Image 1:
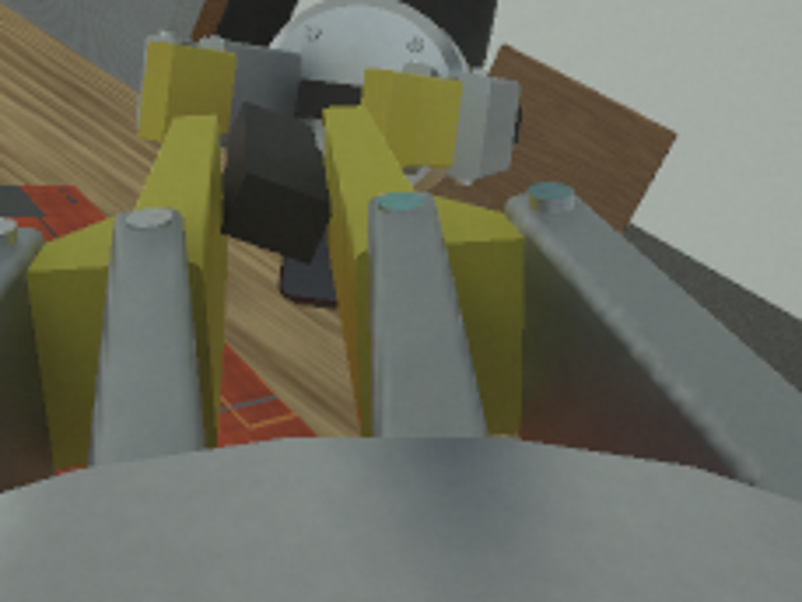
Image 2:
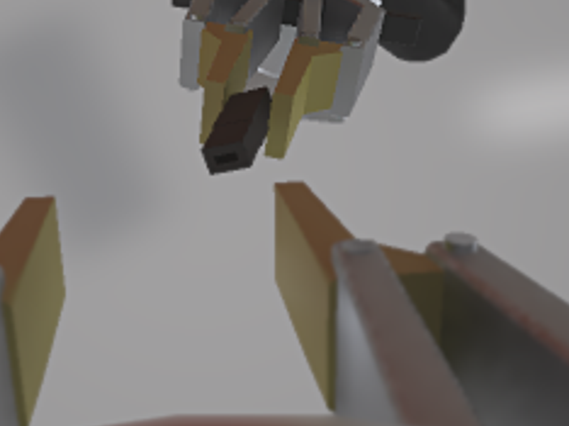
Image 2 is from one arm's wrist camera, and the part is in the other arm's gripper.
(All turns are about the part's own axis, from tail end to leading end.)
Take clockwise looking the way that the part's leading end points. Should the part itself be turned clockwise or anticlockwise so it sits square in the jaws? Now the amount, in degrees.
25° anticlockwise
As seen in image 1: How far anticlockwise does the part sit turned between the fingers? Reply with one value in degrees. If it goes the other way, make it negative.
-25
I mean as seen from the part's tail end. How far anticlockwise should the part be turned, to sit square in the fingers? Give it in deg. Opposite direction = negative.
25
